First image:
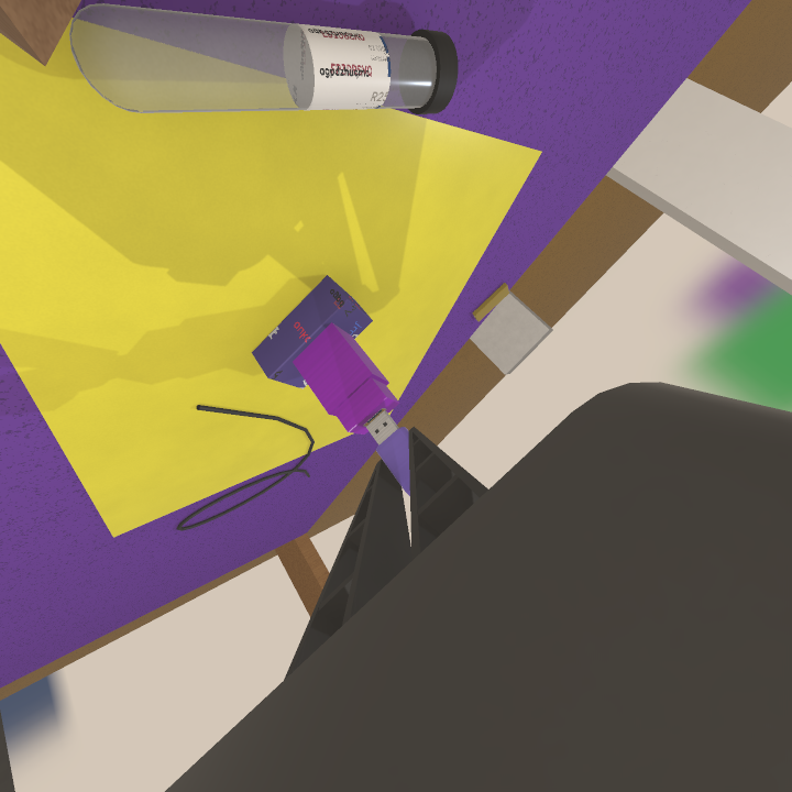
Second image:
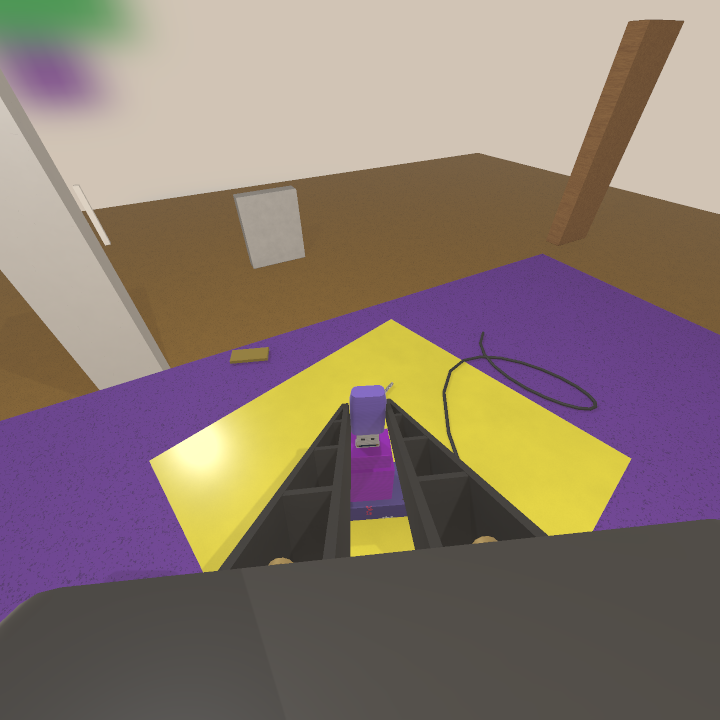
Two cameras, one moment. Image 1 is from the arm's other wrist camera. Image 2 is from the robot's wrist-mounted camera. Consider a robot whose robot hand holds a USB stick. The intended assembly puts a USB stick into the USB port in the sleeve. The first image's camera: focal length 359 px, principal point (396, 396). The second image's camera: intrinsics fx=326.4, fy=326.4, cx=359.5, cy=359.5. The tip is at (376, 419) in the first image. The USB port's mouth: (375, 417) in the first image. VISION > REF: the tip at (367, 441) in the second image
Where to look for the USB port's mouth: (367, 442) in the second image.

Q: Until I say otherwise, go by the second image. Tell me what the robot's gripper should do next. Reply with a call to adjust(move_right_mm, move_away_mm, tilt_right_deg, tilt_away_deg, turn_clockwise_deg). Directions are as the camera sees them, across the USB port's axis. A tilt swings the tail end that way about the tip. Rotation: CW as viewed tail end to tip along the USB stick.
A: adjust(0.0, 0.0, 0, 0, 0)
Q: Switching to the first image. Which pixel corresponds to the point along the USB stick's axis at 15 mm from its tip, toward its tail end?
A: (394, 443)
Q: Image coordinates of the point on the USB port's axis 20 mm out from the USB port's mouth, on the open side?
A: (399, 449)
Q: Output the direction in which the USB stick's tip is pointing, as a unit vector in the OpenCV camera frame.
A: [-0.58, -0.73, 0.36]
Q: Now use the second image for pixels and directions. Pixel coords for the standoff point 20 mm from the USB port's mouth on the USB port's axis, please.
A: (367, 420)
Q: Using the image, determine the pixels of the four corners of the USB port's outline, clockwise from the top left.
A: (356, 439), (377, 438), (378, 445), (356, 447)
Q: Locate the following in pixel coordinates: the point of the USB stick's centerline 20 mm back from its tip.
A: (367, 419)
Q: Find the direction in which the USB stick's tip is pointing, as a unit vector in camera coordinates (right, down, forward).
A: [0.01, 0.73, 0.68]
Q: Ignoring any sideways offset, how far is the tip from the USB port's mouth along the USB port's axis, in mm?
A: 1.1 mm
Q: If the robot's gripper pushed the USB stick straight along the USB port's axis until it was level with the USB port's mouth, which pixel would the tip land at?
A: (367, 442)
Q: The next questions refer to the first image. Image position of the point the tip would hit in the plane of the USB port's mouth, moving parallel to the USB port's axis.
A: (375, 417)
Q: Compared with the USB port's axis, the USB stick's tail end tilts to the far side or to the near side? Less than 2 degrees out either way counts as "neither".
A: neither
